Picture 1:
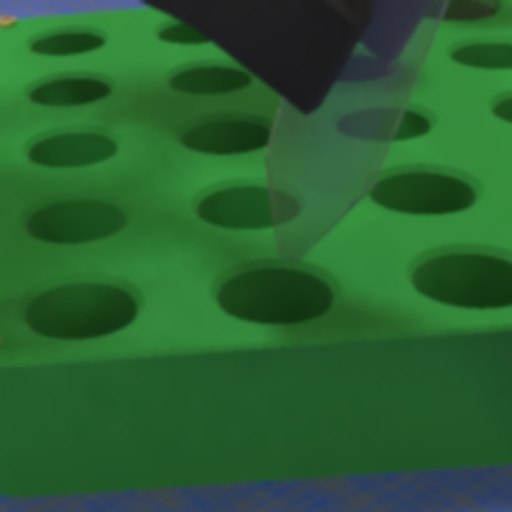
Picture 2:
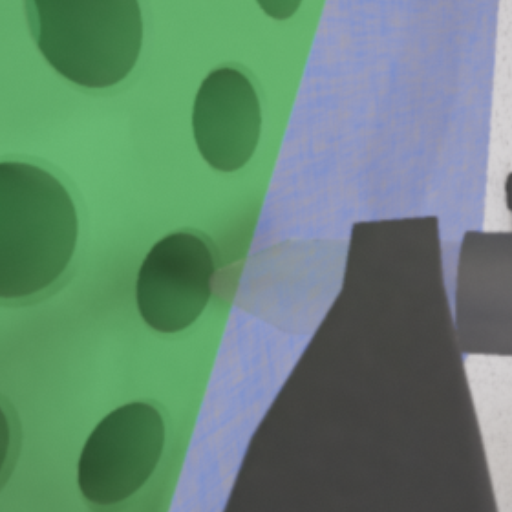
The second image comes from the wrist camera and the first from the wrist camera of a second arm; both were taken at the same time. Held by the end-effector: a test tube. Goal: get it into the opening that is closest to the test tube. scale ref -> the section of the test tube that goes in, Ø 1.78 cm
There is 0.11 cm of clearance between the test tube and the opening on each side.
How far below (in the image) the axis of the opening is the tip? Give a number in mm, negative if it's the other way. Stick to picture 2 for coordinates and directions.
-1.9

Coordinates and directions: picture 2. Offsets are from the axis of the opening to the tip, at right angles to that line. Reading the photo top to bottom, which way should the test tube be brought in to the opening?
Toward the bottom

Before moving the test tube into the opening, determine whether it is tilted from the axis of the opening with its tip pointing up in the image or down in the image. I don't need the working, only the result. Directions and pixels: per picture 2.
Down

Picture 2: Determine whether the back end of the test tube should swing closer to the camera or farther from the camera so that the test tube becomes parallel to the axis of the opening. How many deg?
9° closer

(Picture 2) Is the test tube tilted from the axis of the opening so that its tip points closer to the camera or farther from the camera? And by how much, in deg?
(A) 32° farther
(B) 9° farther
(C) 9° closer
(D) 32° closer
C

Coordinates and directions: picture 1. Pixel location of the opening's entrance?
[275, 289]

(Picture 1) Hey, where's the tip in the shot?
[289, 252]

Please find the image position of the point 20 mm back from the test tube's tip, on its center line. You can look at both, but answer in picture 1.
[328, 143]

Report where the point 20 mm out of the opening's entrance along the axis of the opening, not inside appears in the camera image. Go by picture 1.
[283, 177]

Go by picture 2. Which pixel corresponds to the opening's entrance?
[182, 284]

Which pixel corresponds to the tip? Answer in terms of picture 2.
[215, 283]

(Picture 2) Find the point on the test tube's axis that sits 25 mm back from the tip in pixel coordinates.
[338, 287]

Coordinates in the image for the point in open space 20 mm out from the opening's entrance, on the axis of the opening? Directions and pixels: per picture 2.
[264, 306]

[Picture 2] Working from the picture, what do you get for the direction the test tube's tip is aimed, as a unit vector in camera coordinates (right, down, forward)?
[-0.97, -0.04, 0.24]

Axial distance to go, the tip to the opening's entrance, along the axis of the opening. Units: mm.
7.1 mm

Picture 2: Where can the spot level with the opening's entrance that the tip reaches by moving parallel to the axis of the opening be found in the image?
[187, 276]

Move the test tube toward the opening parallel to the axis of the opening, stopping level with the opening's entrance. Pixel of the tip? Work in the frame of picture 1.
[286, 290]

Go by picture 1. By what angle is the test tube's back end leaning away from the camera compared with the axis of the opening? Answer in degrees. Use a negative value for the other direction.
-6

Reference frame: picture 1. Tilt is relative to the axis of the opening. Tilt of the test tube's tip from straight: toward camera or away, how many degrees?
Away, 6°

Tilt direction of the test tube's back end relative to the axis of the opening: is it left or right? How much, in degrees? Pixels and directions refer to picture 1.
13° right

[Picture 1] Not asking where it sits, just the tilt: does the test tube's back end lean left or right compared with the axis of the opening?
Right
